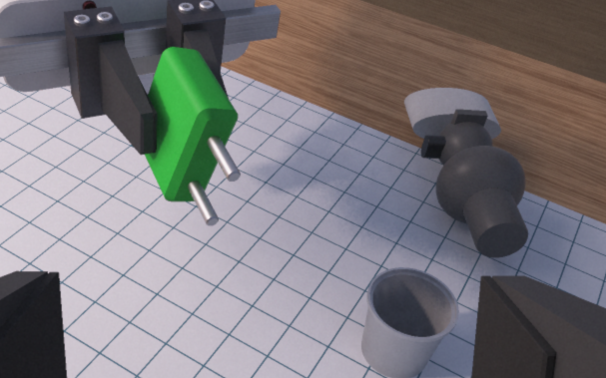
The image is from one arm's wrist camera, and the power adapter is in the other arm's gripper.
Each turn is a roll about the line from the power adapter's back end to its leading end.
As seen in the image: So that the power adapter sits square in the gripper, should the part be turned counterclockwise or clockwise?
Counterclockwise

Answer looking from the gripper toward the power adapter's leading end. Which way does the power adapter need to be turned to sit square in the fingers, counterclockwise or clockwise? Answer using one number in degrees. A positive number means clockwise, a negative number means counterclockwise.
17

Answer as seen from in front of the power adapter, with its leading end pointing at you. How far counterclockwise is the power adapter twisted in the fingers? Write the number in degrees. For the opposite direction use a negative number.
-17
